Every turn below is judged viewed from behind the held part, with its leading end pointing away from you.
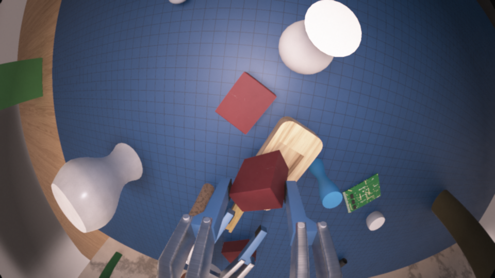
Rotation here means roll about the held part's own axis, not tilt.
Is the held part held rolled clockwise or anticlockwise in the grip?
Anticlockwise
